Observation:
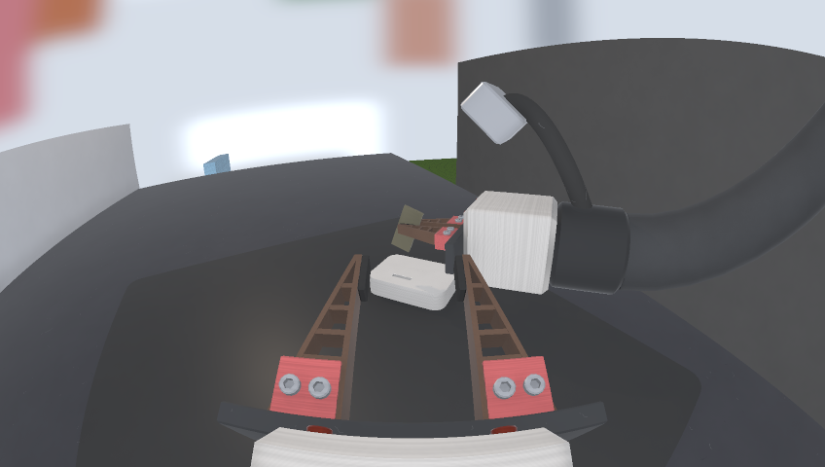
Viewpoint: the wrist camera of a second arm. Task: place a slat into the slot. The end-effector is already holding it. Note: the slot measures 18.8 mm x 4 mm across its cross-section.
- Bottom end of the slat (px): (400, 247)
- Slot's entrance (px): (401, 276)
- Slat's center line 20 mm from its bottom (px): (407, 228)
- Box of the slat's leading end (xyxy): [391, 242, 409, 252]
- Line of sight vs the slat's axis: 57°
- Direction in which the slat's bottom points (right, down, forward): [-0.31, 0.81, 0.50]
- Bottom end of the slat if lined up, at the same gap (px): (401, 248)
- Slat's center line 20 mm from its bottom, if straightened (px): (399, 226)
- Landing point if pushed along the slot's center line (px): (401, 275)
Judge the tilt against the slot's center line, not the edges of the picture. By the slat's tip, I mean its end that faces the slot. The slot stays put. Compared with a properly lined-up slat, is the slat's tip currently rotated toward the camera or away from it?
The tip is rotated 9° away from the camera.
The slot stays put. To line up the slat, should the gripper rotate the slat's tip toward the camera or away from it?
Rotate the tip 9° toward the camera.
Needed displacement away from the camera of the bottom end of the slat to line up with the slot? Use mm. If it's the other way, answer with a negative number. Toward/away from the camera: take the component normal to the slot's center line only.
-2
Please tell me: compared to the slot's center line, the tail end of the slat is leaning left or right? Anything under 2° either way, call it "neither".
Right
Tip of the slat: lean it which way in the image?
Right
